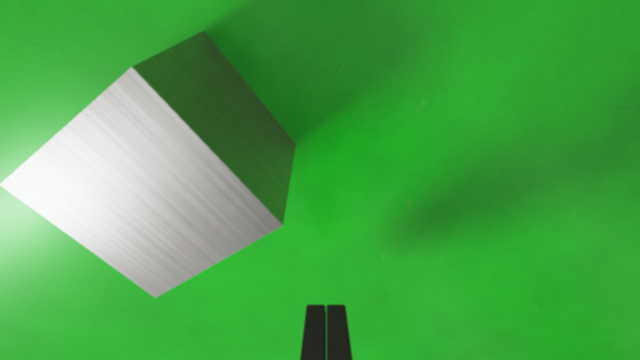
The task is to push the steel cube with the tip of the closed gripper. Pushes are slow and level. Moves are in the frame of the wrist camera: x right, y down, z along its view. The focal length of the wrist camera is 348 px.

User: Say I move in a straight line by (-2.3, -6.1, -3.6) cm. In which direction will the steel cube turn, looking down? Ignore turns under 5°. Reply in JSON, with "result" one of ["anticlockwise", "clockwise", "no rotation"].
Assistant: {"result": "anticlockwise"}

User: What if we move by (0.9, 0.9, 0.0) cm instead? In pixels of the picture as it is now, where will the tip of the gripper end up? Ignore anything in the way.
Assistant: (350, 347)
